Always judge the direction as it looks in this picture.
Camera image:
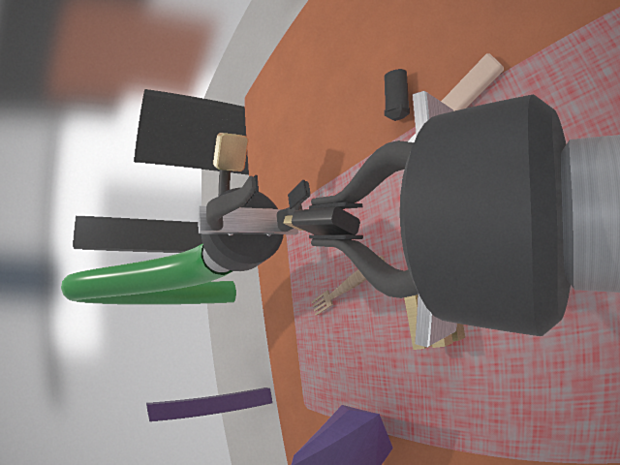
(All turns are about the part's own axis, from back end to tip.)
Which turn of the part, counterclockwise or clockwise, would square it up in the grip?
counterclockwise
